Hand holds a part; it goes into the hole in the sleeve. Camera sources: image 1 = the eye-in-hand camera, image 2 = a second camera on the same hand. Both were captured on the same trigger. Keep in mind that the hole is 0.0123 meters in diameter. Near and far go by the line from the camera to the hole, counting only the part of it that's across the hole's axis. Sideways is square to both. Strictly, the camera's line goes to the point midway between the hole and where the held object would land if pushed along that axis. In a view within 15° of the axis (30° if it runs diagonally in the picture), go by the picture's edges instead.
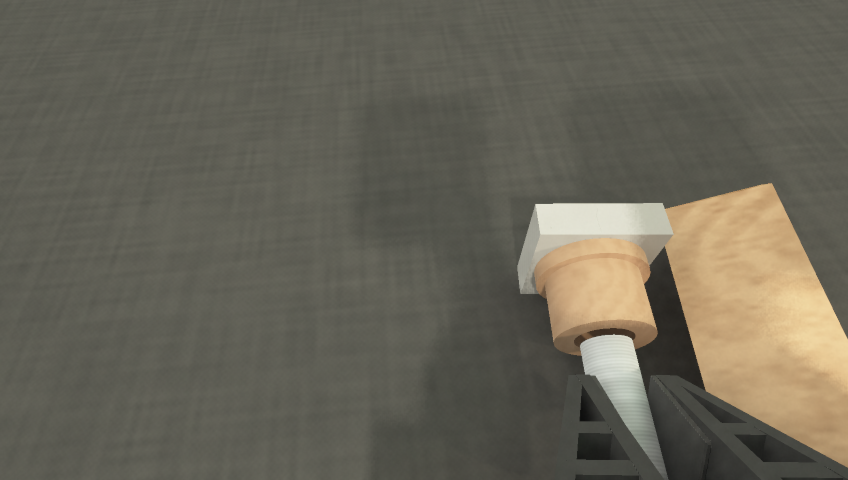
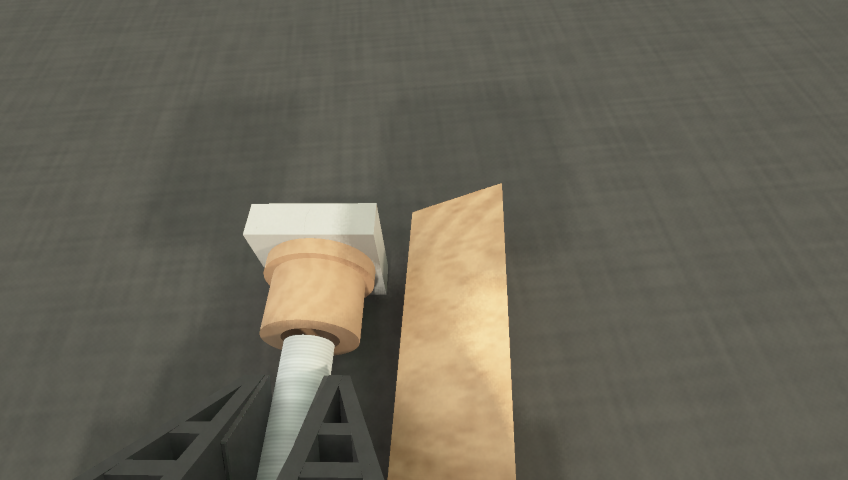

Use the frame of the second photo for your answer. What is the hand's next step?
It's lined up and straight, so push it straight in.
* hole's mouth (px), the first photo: (604, 339)
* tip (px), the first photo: (605, 344)
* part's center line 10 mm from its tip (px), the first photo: (616, 393)
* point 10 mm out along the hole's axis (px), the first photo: (614, 387)
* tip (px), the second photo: (309, 344)
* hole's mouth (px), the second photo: (310, 339)
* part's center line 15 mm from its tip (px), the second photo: (296, 420)
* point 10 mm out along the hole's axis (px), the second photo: (302, 387)
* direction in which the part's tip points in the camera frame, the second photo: [0.01, -0.83, 0.56]
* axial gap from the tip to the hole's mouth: 0.12 cm
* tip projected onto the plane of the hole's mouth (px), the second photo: (310, 338)
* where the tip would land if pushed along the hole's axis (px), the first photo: (604, 338)

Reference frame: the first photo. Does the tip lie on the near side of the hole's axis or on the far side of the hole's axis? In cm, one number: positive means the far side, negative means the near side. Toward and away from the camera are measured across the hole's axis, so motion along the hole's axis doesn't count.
-0.03
